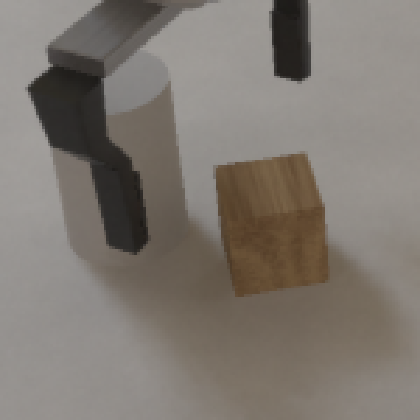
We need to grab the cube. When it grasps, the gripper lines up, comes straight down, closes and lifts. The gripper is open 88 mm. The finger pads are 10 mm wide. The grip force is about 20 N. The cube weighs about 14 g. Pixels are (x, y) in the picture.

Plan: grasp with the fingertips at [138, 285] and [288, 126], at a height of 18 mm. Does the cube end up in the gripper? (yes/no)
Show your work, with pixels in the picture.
Way in: clear.
The fingers overlap it by 11 mm from their tips.
They only catch its edge, so the first finger pushes it aside.
Answer: no
